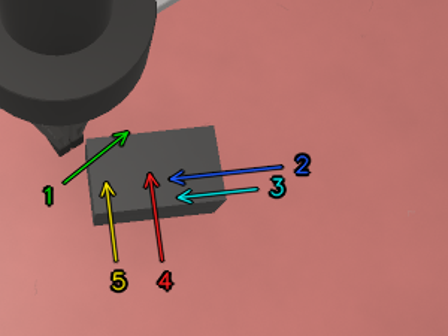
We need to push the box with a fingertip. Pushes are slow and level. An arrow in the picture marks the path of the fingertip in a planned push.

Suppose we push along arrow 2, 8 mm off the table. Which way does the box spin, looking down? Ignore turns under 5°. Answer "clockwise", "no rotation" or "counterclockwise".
no rotation
